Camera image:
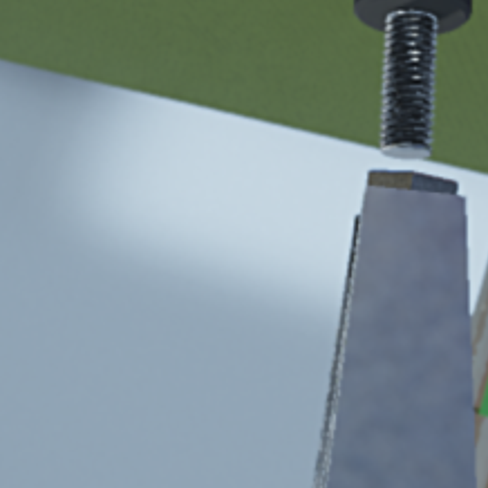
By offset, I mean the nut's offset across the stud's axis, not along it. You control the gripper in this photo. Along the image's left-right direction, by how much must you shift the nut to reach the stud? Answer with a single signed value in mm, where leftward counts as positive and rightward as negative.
+1.1 mm
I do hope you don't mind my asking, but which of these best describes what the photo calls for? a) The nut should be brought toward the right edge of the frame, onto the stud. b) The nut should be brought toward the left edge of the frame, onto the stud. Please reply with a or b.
b
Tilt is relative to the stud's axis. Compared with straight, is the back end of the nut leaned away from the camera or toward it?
Away from the camera
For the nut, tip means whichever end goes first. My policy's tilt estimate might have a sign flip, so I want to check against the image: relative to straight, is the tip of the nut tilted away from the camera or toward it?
The tip is tilted toward the camera.
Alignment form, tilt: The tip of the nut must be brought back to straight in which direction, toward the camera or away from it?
The tip must be brought back 4° away from the camera.
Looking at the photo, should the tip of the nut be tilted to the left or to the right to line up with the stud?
To the left.
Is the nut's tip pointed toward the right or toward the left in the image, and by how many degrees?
Toward the right, 5°
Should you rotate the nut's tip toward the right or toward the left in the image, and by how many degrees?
Toward the left, 5°
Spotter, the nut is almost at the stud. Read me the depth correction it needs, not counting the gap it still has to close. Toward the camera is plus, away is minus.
-3.6 mm
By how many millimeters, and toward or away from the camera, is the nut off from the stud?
3.6 mm toward the camera.
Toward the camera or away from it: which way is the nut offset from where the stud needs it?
Toward
